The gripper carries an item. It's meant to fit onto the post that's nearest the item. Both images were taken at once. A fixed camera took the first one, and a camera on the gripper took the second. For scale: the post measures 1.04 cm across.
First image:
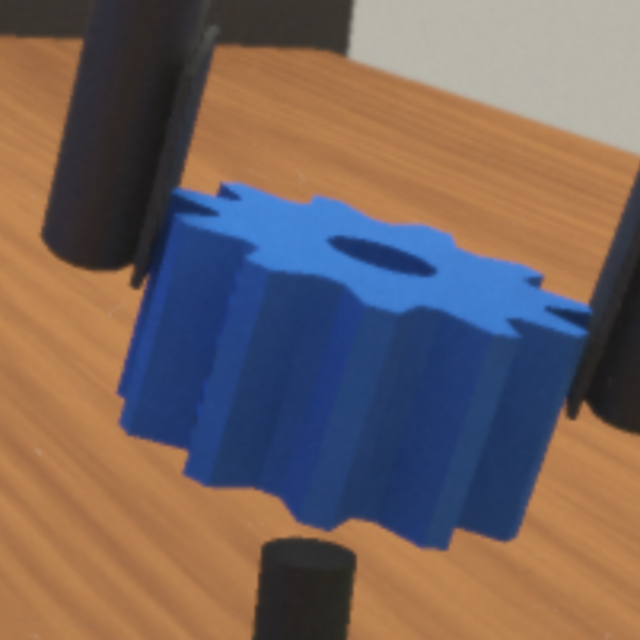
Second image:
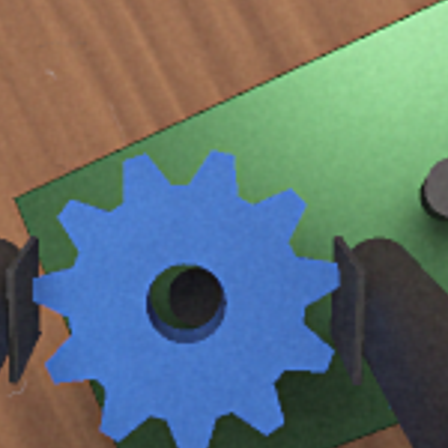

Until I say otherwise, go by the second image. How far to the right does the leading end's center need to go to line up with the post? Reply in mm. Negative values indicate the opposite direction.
0.0
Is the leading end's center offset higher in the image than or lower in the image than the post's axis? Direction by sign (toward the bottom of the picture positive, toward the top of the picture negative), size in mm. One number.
-0.8
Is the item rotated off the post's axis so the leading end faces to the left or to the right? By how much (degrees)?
left, 10°
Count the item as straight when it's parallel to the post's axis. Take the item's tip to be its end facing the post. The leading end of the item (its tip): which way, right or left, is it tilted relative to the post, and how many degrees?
Left, 10°
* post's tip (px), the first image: (309, 552)
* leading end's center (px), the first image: (319, 457)
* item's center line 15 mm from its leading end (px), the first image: (360, 325)
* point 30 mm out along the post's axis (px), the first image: (339, 279)
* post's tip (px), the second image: (196, 296)
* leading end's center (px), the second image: (185, 294)
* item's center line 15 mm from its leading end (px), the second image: (185, 300)
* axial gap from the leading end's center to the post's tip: 10.5 mm
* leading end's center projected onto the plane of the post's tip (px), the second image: (196, 292)
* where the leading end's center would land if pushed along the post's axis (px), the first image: (309, 550)
